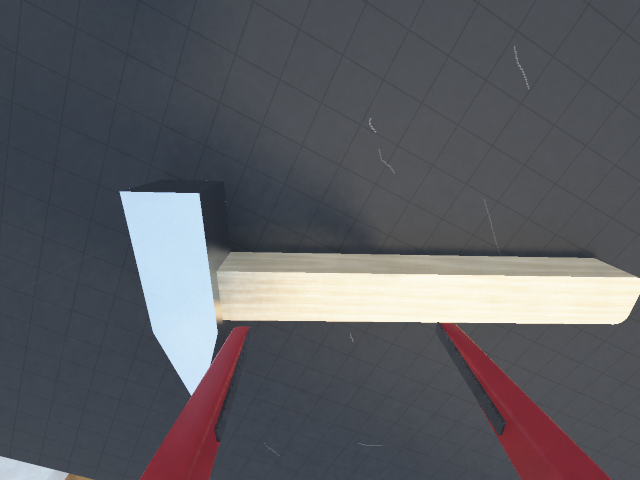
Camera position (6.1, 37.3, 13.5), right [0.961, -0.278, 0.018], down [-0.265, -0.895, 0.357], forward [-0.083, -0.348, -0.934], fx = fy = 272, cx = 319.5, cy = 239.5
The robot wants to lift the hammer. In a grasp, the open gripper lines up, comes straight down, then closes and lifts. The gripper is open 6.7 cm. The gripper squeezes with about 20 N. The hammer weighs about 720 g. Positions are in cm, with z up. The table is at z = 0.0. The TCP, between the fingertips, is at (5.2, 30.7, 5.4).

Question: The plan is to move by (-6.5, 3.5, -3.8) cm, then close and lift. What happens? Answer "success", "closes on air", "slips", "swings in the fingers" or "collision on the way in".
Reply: success

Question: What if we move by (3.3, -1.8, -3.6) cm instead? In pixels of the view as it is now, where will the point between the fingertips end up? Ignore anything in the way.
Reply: (410, 292)

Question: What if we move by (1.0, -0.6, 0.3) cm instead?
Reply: (375, 339)
